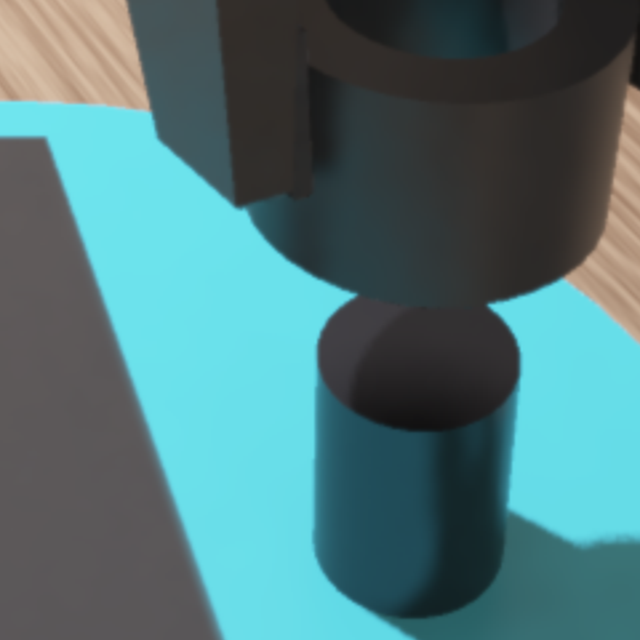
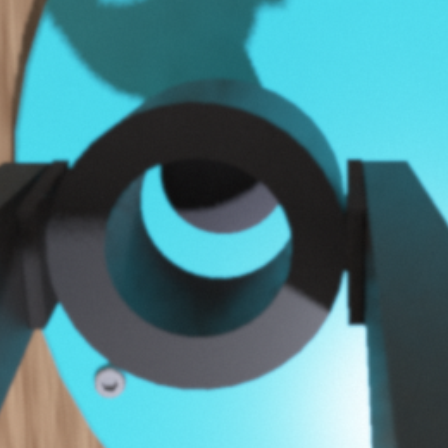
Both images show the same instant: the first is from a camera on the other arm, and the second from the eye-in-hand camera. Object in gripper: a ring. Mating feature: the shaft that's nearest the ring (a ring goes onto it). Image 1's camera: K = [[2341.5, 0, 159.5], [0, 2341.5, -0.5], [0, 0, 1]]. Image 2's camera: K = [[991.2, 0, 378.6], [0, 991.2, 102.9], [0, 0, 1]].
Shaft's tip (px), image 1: (418, 355)
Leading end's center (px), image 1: (422, 189)
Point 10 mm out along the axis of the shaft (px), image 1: (422, 276)
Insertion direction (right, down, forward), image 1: [0.03, 0.79, 0.61]
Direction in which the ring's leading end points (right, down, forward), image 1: [-0.02, 0.83, 0.55]
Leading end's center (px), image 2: (220, 202)
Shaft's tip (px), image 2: (224, 172)
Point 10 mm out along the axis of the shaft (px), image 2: (221, 184)
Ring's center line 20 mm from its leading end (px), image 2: (198, 247)
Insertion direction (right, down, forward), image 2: [-0.11, -0.10, 0.99]
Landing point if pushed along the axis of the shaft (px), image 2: (226, 174)
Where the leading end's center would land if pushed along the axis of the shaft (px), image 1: (413, 353)
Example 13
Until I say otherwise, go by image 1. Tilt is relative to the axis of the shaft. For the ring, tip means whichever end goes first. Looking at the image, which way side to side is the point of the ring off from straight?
Left
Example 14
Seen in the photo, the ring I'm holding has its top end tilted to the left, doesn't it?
No
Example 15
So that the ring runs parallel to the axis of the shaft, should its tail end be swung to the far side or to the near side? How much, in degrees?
Near side, 4 degrees
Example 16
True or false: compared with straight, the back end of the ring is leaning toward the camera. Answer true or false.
false
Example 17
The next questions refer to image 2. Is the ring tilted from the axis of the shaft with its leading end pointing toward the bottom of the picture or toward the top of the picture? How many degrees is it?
Up, 2 degrees
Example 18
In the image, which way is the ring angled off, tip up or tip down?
Tip up
